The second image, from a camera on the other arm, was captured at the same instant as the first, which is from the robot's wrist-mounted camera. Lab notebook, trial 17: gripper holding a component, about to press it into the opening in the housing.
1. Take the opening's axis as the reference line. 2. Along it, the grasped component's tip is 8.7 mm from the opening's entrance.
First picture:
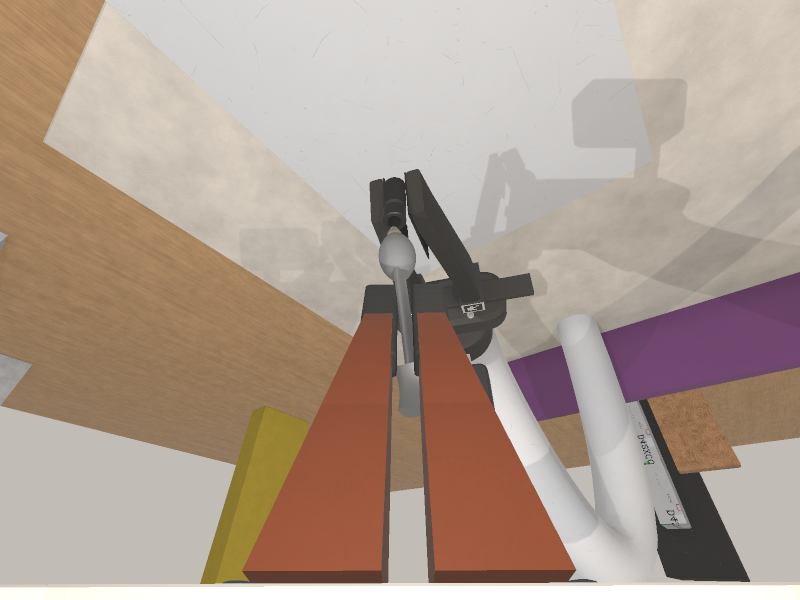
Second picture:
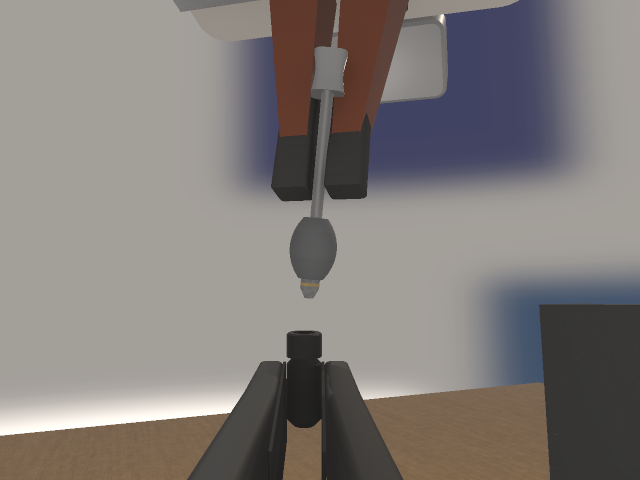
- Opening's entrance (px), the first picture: (394, 221)
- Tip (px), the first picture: (393, 228)
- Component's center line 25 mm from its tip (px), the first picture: (400, 283)
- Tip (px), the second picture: (308, 297)
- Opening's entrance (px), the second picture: (304, 332)
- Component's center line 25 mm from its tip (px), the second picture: (317, 206)
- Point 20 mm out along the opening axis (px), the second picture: (304, 256)
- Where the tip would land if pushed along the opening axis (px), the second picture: (308, 330)
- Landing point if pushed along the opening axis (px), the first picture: (393, 212)

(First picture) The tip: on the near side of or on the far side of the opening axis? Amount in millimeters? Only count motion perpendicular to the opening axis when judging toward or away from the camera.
4.4 mm to the near side

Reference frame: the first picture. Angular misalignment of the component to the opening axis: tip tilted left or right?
Left

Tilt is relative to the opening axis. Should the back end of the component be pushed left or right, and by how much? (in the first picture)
Left, 6°

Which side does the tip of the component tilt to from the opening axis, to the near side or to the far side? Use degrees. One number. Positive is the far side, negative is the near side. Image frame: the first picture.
-1

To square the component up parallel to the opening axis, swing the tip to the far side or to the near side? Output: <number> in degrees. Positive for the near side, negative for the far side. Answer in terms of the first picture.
-1

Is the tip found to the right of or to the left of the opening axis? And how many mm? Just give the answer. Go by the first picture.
0.3 mm left

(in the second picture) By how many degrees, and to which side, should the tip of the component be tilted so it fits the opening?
5° to the right

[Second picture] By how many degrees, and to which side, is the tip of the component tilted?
5° to the left

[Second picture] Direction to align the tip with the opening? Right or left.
Left
